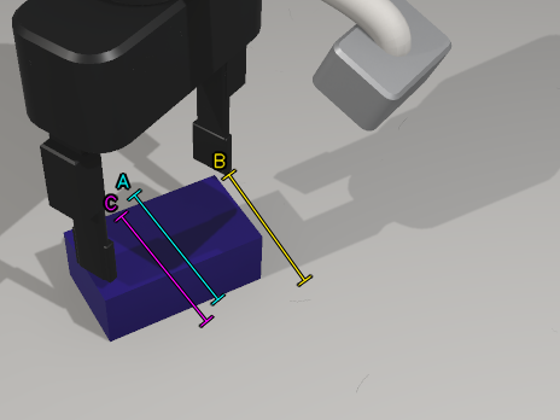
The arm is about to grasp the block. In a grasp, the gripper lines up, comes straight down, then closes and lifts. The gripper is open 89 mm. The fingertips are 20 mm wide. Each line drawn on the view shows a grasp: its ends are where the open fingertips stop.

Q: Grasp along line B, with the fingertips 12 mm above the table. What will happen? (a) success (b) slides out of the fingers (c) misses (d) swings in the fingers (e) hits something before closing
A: c
